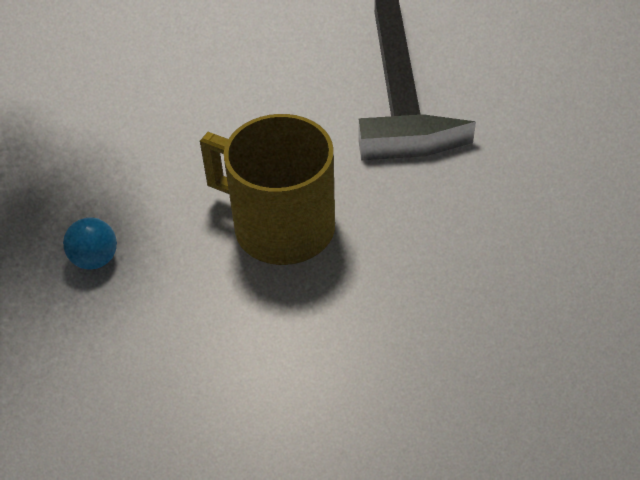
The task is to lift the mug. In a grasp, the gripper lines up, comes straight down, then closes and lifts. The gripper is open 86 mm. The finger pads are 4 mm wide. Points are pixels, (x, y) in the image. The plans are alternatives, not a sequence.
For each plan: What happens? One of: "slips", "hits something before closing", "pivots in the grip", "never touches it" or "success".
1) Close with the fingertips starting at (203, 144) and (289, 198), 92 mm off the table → never touches it
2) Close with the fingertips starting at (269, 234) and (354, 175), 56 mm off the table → slips
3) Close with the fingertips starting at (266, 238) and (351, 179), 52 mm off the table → slips
